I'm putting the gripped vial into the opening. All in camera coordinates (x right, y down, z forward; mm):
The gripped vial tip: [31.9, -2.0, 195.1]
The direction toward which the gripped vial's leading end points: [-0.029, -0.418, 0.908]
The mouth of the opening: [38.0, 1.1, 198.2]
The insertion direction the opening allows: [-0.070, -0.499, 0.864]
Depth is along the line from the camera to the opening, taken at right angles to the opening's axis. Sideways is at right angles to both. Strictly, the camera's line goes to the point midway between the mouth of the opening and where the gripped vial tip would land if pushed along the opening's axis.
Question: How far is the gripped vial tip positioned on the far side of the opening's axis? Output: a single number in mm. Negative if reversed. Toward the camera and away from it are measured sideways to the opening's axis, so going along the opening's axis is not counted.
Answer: -6.5
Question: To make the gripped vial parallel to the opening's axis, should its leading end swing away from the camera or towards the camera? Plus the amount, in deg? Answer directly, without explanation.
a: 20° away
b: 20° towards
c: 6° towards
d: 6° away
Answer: c
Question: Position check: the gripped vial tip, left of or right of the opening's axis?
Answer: Left
